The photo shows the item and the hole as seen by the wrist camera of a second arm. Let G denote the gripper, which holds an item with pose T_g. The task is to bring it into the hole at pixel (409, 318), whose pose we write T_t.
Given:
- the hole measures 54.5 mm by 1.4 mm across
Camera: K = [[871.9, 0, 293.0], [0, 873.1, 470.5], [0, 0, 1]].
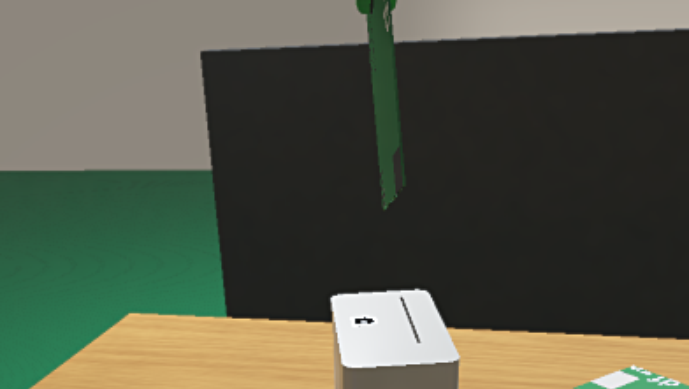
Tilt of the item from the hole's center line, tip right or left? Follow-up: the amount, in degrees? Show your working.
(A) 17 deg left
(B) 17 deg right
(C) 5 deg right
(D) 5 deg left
Tip at (393, 199)
50 mm back along its center line: (381, 54)
If it were straight, that would be at (393, 47)
The difference has a component of 12.6 px left
At about 2.91 px/mm, that's 12.6 / 2.91 = 4.3 mm
Its back end leans asin(4.3 / 50) = 5° that way, so its tip points right
=> C
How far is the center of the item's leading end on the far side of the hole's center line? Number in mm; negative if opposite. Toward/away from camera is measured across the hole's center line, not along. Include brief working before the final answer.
Tip at (393, 199), hole at (409, 318)
Gap along the axis ≈ 45.7 mm
Pushed straight in, it lands at (393, 319)
Its miss has a component of 1.1 px to the near side
Scale that way ≈ 0.88 px/mm
Offset = 1.1 / 0.88 = 1.2 mm
=> -1.2
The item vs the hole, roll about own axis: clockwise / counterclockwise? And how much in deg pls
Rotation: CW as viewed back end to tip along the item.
counterclockwise, 2 deg
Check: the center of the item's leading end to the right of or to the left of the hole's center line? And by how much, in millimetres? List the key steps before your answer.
Tip at (393, 199), hole at (409, 318)
Gap along the axis ≈ 45.7 mm
Pushed straight in, it lands at (393, 319)
Its miss has a component of 15.9 px left
Scale that way ≈ 2.58 px/mm
Offset = 15.9 / 2.58 = 6.2 mm
=> left, 6.2 mm
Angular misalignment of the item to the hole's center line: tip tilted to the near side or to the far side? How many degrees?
near side, 20 deg
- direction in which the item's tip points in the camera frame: [0.10, 0.98, 0.14]
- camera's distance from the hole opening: 34.8 cm
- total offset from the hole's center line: 6.3 mm
